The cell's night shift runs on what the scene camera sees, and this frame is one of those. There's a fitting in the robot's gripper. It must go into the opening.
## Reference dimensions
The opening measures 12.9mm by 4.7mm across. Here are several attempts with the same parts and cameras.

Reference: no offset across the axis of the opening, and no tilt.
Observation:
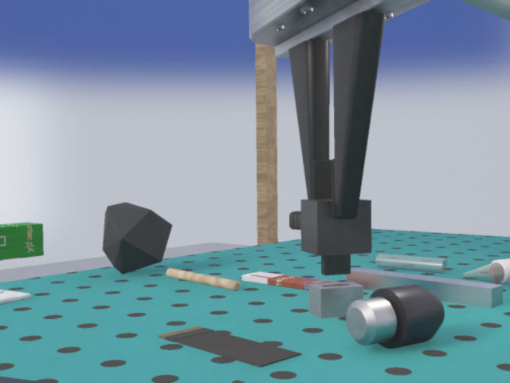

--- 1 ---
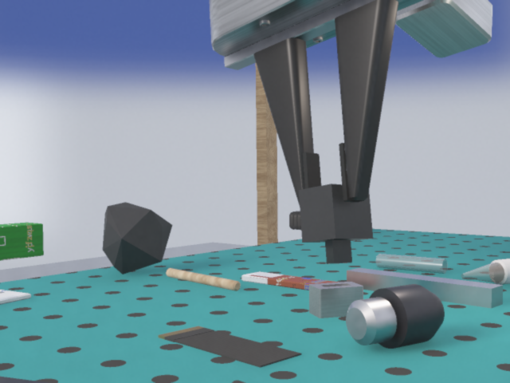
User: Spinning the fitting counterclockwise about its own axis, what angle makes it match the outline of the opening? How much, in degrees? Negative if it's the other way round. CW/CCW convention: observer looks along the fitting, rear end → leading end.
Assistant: -25
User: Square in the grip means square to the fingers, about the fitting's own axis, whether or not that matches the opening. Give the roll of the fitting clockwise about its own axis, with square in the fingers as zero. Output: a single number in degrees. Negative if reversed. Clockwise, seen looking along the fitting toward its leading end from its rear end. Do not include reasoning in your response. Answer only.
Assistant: 0
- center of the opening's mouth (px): (335, 285)
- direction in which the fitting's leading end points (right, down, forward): [0.06, 0.99, -0.14]

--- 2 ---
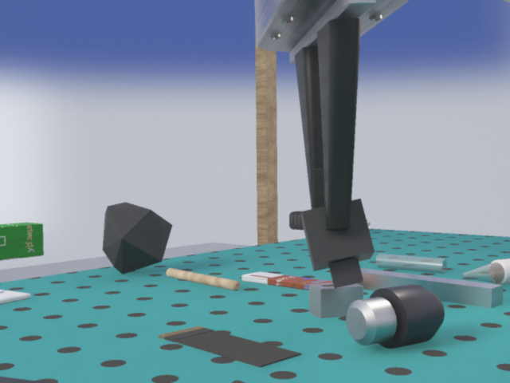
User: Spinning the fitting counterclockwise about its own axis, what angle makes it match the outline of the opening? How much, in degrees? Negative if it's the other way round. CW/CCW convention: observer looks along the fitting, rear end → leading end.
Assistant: 20
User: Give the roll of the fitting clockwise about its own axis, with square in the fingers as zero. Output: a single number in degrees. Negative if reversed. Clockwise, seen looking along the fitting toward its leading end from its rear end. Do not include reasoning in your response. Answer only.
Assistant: 7
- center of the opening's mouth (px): (335, 285)
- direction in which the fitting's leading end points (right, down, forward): [0.20, 0.94, -0.27]

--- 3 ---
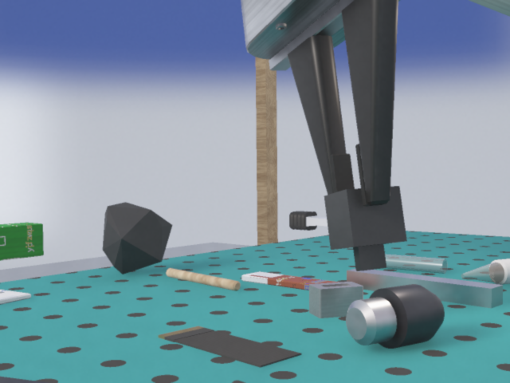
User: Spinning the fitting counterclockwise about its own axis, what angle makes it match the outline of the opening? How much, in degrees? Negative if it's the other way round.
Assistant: -5
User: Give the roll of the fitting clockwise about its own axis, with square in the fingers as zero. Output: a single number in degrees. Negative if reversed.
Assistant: 0
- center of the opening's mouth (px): (335, 285)
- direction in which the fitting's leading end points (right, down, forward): [0.11, 0.99, -0.11]

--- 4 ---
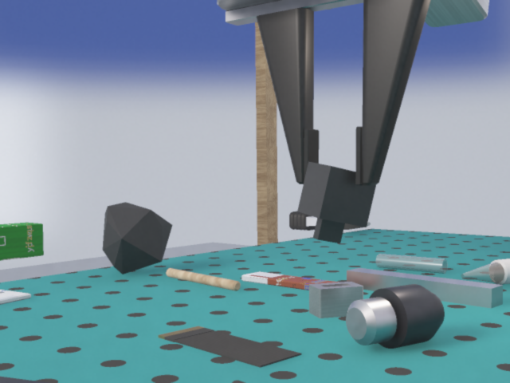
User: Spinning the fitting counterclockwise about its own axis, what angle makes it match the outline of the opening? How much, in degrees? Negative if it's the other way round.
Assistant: -9
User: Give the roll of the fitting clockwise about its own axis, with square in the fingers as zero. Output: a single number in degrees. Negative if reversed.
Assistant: 24
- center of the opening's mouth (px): (335, 285)
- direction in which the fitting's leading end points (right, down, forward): [-0.22, 0.98, 0.04]

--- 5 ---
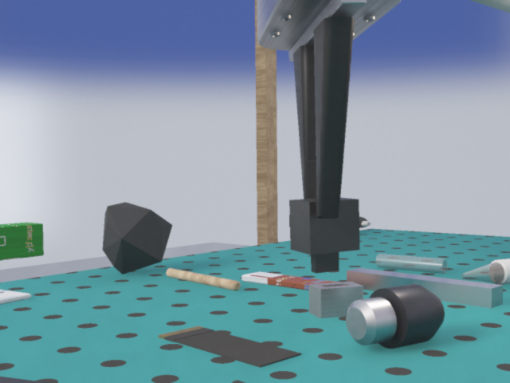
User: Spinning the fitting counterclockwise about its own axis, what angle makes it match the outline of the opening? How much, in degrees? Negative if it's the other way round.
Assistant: -7
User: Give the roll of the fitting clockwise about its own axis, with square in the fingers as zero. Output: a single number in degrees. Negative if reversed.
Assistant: -18
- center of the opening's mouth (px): (335, 285)
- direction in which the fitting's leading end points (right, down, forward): [0.03, 1.00, 0.05]

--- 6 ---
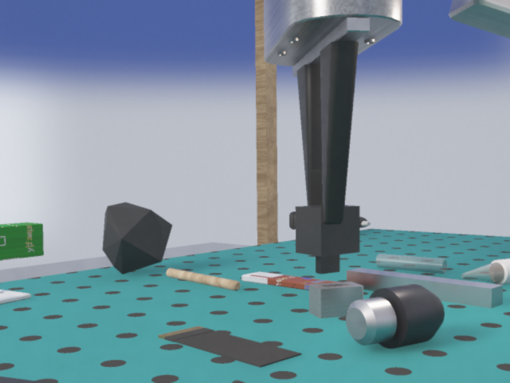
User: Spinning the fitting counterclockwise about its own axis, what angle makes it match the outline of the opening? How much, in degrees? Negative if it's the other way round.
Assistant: -18
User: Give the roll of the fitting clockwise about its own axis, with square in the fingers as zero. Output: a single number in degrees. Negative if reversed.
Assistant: -29
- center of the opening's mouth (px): (335, 285)
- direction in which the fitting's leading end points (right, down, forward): [0.01, 1.00, 0.03]

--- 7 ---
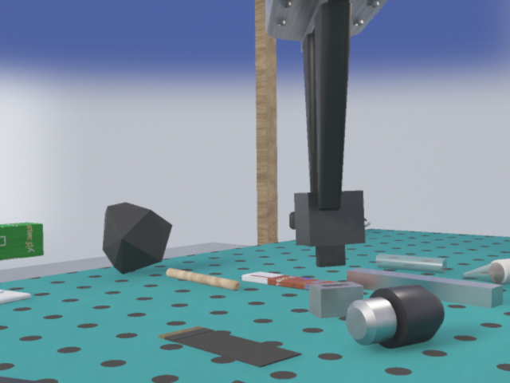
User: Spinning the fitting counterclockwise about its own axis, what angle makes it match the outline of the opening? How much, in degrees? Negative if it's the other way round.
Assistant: 2
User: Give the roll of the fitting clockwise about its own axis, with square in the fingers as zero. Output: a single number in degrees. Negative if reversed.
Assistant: -14
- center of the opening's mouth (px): (335, 285)
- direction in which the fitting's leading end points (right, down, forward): [0.04, 1.00, 0.00]
